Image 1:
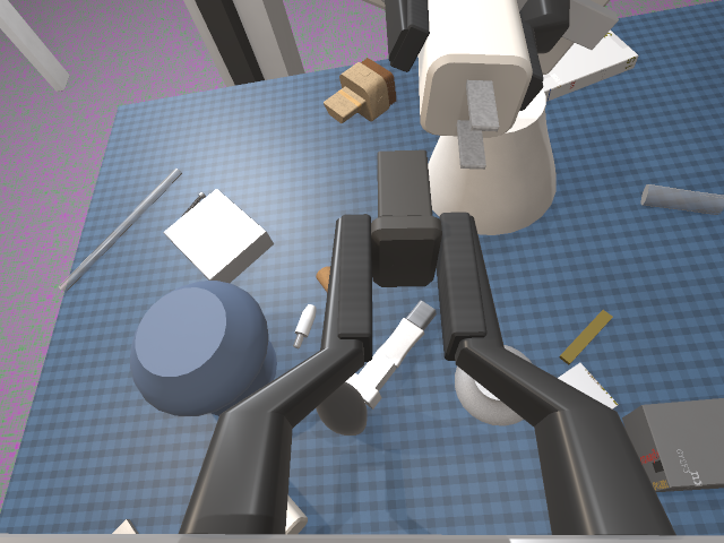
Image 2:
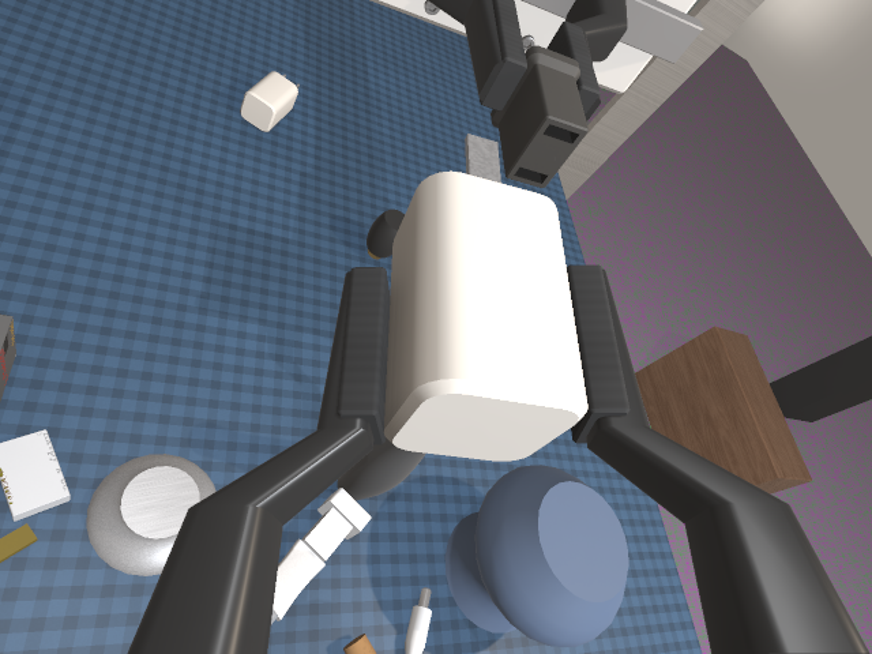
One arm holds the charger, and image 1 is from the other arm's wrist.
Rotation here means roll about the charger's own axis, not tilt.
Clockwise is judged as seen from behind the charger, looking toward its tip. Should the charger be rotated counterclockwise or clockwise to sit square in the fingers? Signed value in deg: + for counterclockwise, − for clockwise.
+20

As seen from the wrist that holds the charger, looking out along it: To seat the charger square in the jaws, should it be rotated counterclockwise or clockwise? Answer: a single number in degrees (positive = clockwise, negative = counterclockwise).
-20

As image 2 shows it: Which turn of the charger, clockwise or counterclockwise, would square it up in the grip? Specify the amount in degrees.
20° counterclockwise

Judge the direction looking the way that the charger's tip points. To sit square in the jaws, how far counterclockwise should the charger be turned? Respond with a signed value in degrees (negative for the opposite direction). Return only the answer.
+20
